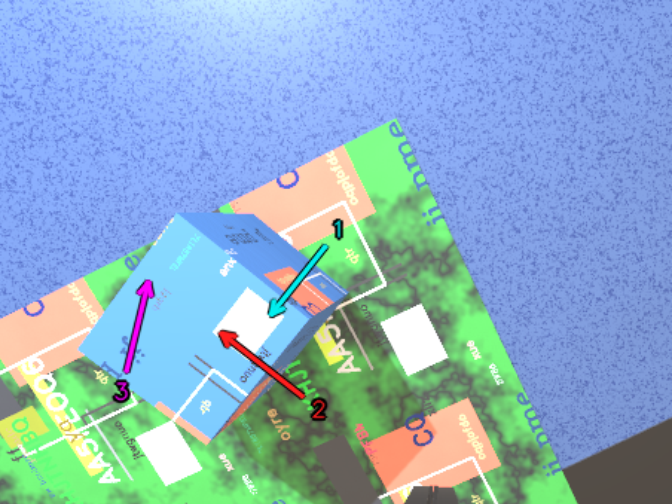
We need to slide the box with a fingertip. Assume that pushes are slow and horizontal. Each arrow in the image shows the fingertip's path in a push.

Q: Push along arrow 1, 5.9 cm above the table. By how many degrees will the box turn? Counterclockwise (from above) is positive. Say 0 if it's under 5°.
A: -13
